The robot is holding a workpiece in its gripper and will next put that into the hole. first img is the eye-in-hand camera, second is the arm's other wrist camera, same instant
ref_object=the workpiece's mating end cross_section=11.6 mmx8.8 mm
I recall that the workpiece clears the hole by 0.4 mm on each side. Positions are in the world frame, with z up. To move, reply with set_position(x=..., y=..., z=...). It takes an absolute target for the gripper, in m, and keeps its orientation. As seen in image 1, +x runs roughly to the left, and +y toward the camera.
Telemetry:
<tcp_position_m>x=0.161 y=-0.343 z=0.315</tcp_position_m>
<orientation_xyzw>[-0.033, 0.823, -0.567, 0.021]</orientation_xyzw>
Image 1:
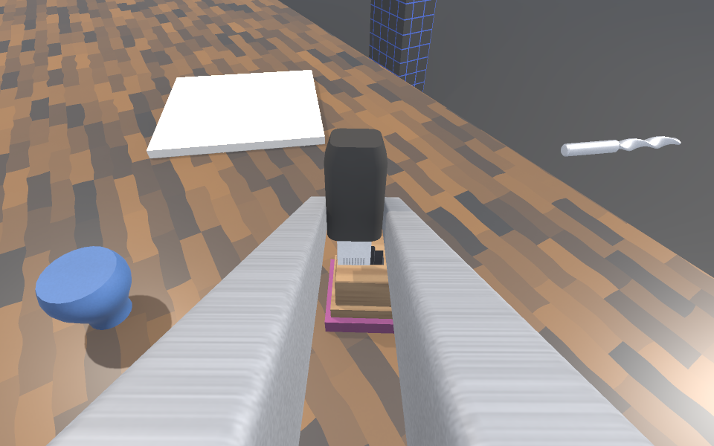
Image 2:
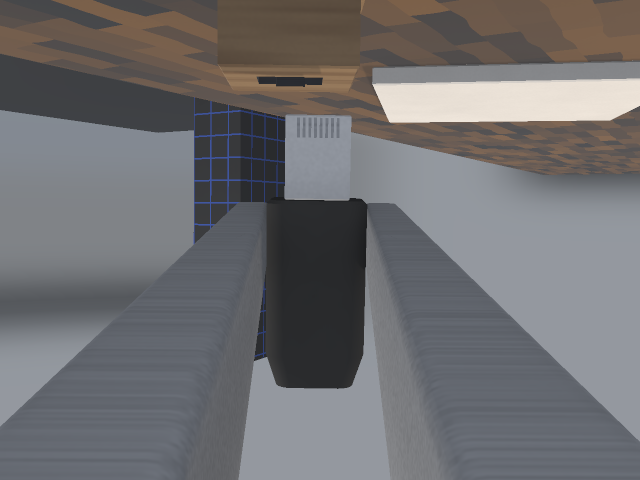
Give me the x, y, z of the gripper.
x=0.161 y=-0.343 z=0.315
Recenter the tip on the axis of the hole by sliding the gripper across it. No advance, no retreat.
set_position(x=0.156, y=-0.350, z=0.315)
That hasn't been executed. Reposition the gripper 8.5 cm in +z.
set_position(x=0.161, y=-0.343, z=0.400)
